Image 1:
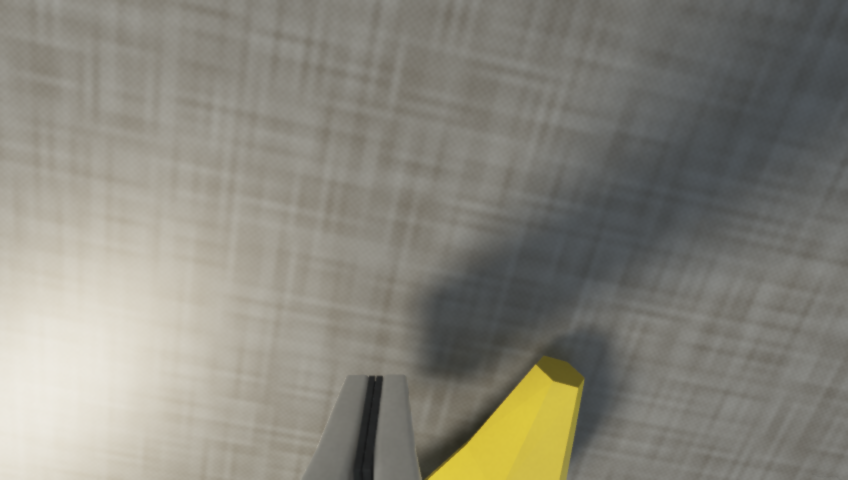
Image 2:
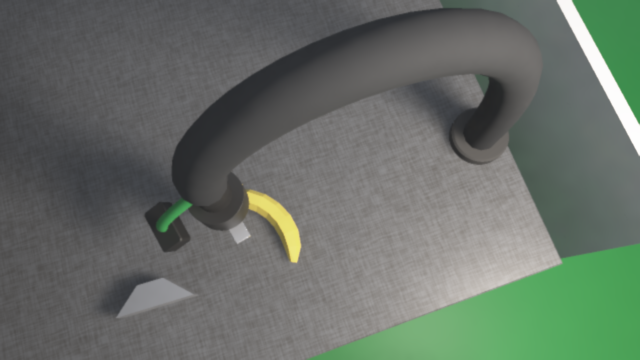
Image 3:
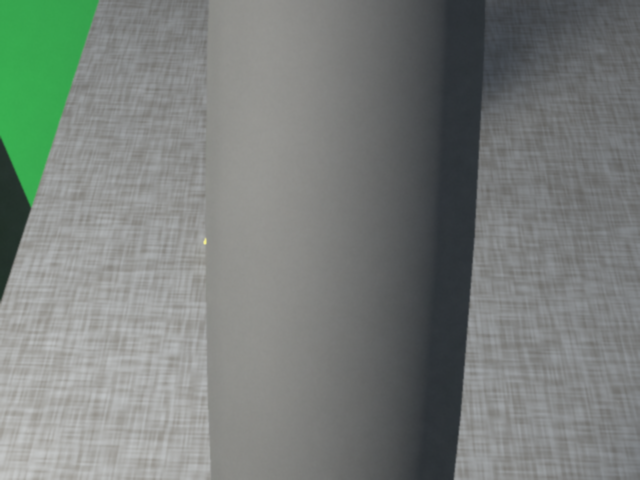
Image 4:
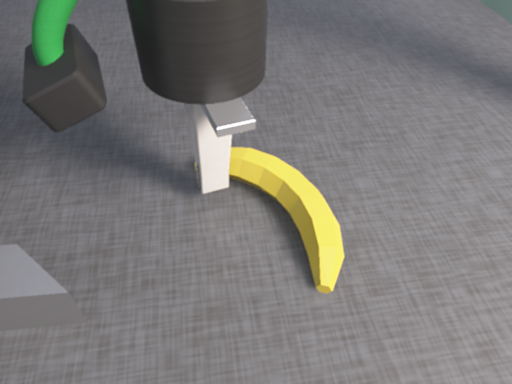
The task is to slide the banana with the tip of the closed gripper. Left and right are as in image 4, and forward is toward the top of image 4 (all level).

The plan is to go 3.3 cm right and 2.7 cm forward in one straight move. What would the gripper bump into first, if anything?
The banana
